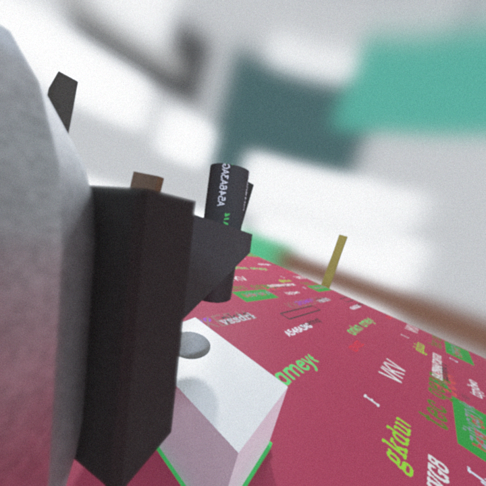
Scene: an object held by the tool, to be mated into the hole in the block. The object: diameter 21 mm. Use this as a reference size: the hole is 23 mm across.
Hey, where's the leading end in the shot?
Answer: [212, 296]
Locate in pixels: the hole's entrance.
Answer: [190, 344]
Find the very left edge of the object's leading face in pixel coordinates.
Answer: [193, 293]
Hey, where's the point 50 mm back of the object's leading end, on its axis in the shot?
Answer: [224, 206]
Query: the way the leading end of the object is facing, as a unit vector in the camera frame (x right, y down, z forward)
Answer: [-0.15, 0.99, 0.09]
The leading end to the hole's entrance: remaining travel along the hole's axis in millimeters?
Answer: 28.9 mm
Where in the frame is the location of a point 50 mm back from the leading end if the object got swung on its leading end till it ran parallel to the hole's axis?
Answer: [233, 208]
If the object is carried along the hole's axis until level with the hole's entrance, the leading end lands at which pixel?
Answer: [201, 341]
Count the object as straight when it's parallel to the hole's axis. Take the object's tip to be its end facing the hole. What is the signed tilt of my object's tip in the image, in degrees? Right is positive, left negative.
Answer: 5°
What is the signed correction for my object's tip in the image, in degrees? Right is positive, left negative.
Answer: -5°
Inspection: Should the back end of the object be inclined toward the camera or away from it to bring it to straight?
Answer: The back end should be inclined 6° toward the camera.
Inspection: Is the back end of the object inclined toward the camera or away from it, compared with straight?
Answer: The back end is inclined 6° away from the camera.
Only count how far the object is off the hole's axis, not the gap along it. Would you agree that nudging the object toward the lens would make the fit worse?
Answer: No
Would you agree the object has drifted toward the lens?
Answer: No
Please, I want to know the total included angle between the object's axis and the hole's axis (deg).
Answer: 8°
